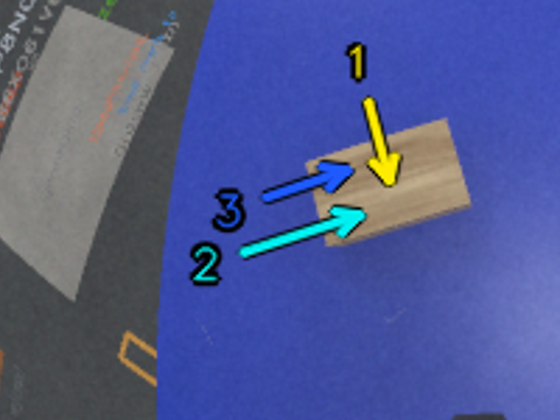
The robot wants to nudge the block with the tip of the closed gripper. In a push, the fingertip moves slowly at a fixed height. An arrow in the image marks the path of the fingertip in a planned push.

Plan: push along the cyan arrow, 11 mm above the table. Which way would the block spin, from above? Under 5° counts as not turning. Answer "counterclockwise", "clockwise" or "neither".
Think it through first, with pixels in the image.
The push goes from (243, 252) to (359, 215).
In the image, it goes mostly right.
The center of mass is at (390, 185).
The push's line passes below the center of mass.
Pushing right, below the center of mass, turns it counterclockwise.
Answer: counterclockwise
